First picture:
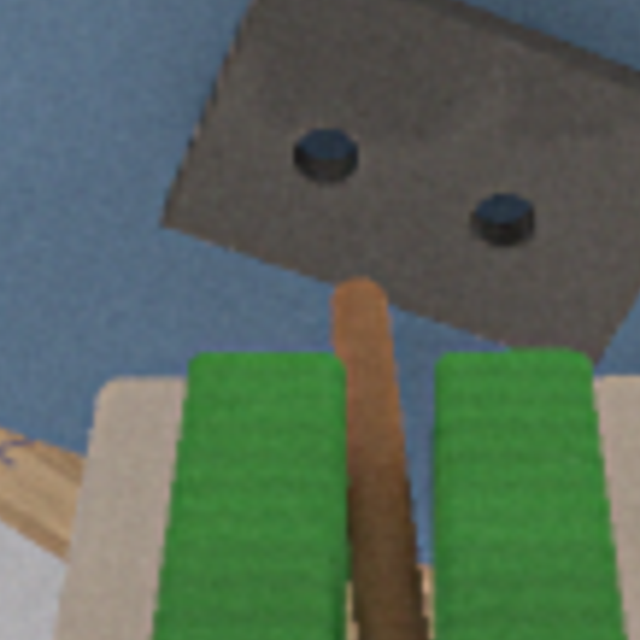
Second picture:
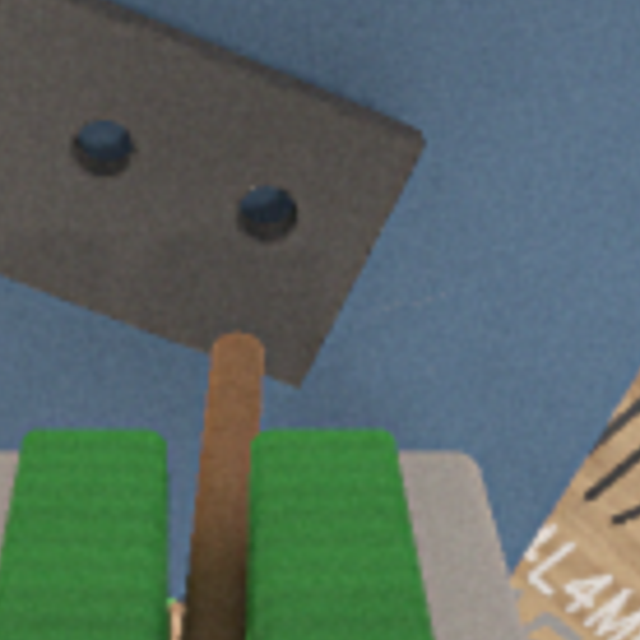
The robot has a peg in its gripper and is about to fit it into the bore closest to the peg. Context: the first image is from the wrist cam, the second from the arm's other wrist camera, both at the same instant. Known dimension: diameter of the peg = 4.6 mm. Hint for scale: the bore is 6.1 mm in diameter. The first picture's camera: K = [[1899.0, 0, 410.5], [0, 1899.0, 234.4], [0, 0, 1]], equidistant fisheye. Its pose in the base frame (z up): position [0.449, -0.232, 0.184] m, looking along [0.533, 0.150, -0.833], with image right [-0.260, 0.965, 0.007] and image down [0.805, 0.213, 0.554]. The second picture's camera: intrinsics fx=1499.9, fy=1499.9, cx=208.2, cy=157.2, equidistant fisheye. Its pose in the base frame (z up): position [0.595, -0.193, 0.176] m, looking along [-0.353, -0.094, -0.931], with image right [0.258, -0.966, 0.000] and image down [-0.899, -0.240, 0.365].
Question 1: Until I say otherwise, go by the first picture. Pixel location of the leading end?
(358, 301)

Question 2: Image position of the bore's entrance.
(325, 158)

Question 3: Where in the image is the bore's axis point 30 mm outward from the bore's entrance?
(314, 358)

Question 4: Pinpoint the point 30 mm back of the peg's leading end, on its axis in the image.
(381, 526)

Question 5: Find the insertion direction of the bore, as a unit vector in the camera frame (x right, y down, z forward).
[-0.01, -0.55, 0.83]

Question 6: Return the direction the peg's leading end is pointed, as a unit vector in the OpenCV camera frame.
[-0.07, -0.47, 0.88]

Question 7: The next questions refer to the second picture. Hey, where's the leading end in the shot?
(238, 352)

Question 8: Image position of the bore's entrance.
(267, 215)

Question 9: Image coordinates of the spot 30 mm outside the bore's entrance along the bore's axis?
(280, 359)

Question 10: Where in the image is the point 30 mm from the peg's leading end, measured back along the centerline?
(217, 591)

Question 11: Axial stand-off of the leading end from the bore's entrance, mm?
25.2 mm

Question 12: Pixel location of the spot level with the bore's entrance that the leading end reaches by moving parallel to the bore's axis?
(233, 233)

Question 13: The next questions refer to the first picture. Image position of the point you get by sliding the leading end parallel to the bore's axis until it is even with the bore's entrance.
(363, 139)

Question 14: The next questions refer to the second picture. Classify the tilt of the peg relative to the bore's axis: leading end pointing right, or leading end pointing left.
right

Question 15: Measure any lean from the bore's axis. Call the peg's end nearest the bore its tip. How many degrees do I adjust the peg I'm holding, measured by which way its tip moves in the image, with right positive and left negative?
-4°

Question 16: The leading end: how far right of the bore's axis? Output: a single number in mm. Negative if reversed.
-3.6

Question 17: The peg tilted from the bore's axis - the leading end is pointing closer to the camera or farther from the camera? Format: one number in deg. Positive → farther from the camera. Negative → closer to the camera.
-6

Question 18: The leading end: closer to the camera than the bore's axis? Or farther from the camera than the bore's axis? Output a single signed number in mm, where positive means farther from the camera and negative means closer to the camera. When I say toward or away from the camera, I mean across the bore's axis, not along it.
+1.7

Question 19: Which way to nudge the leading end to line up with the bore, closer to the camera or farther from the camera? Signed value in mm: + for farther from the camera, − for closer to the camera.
-1.7
